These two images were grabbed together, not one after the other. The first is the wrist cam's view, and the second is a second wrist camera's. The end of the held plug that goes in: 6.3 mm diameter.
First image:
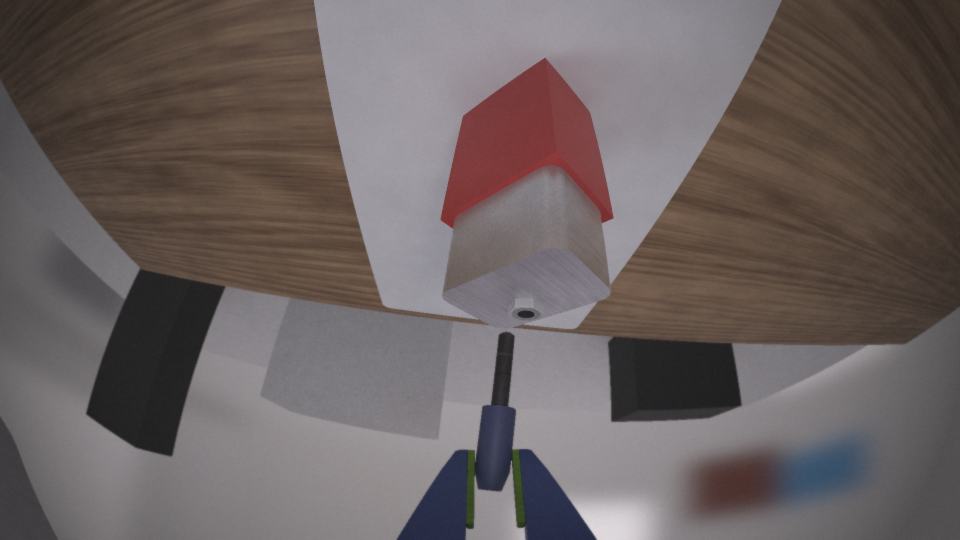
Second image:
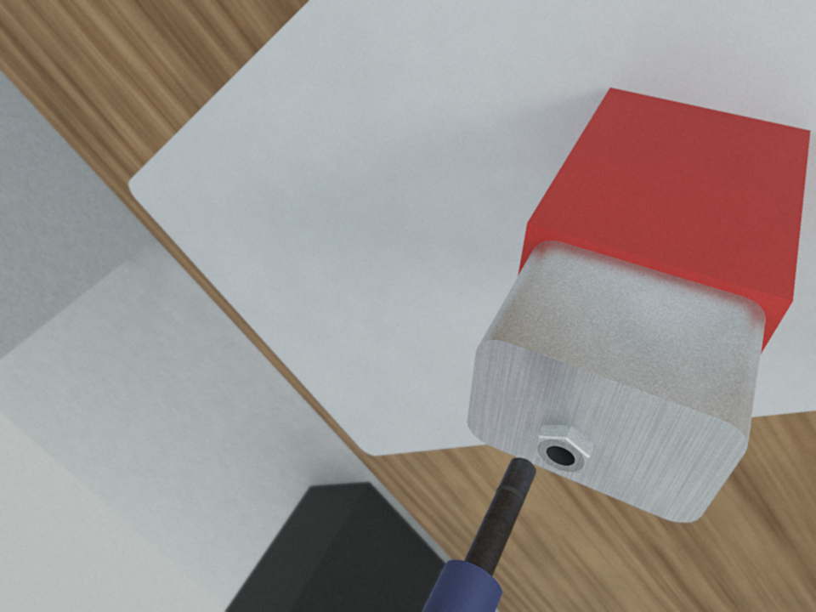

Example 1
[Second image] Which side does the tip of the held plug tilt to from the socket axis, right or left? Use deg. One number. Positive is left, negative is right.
-1
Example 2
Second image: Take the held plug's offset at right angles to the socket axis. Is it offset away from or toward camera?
Toward
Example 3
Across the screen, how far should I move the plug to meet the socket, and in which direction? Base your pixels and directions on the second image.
6.8 mm to the right
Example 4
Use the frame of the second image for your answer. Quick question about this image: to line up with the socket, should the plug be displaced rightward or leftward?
It should be displaced rightward.
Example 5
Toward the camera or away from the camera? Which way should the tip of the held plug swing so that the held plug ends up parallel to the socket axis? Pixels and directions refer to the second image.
Toward
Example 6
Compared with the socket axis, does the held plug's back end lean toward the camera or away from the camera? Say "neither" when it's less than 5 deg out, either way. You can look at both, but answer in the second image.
neither
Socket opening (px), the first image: (525, 314)
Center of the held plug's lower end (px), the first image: (506, 334)
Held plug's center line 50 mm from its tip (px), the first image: (492, 463)
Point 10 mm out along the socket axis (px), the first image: (525, 337)
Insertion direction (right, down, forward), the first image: [0.09, -0.84, 0.54]
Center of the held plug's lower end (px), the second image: (524, 464)
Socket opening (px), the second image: (560, 455)
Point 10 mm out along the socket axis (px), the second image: (547, 489)
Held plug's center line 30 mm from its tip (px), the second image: (472, 579)
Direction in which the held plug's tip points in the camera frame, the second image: [0.46, -0.59, 0.66]
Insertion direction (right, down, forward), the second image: [0.45, -0.62, 0.64]
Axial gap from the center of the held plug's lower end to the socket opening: 8.1 mm
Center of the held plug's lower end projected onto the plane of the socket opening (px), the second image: (535, 437)
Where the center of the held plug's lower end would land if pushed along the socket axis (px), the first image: (507, 315)
